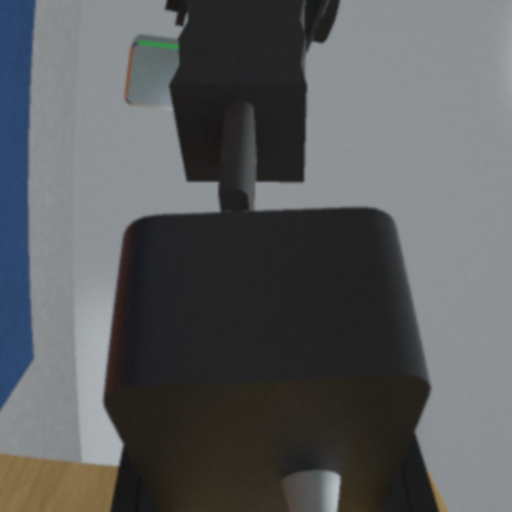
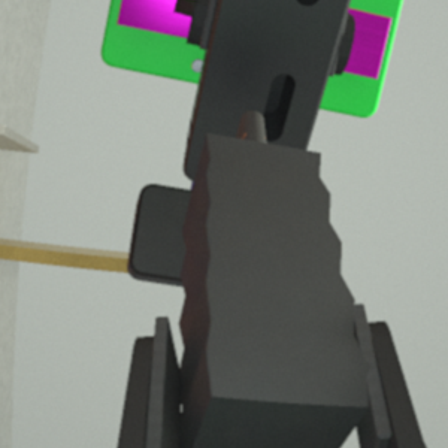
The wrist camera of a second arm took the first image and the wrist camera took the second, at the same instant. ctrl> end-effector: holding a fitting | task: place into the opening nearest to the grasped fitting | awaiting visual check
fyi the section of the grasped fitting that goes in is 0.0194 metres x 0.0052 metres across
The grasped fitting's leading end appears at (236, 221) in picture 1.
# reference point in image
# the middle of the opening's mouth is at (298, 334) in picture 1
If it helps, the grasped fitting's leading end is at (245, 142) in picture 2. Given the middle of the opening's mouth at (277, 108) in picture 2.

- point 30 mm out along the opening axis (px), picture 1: (287, 193)
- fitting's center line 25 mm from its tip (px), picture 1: (242, 117)
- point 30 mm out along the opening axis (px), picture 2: (284, 161)
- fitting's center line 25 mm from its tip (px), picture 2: (250, 210)
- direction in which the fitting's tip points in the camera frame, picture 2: [-0.06, -0.53, 0.84]
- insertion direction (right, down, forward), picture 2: [-0.03, -0.41, 0.91]
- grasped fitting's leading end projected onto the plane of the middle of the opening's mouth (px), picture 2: (243, 103)
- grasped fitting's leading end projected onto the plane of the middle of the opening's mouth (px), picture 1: (237, 335)
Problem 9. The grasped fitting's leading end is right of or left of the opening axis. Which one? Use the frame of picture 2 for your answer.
left
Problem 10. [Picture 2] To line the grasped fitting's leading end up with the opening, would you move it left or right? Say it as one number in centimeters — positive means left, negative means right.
-0.90
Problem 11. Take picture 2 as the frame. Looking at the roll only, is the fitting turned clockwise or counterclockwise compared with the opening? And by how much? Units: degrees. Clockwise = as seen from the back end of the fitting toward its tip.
1 deg clockwise
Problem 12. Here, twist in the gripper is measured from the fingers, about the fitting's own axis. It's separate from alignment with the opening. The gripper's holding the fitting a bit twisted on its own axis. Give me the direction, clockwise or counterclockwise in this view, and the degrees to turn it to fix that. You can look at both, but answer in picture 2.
Counterclockwise, 17°
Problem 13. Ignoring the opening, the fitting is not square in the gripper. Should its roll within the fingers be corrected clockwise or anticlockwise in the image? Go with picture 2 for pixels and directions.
Anticlockwise
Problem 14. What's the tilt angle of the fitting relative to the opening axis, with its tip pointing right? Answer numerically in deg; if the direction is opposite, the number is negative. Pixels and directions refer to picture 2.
-1
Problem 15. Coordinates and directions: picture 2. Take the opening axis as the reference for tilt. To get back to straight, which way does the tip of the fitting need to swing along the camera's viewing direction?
Away from the camera
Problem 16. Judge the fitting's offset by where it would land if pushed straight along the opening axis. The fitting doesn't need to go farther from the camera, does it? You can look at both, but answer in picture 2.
Yes, it does.
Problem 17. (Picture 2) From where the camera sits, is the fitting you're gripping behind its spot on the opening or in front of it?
In front
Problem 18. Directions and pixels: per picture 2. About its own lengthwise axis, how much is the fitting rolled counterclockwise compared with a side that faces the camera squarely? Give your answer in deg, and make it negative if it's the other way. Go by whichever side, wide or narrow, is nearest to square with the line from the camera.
-17
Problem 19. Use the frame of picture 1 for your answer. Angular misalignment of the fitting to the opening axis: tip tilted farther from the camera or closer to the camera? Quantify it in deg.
7 deg farther
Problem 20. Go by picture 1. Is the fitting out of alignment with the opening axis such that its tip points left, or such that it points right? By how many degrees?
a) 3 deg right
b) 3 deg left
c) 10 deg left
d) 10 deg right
b
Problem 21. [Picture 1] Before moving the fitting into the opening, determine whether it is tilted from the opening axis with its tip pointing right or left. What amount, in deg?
3 deg left
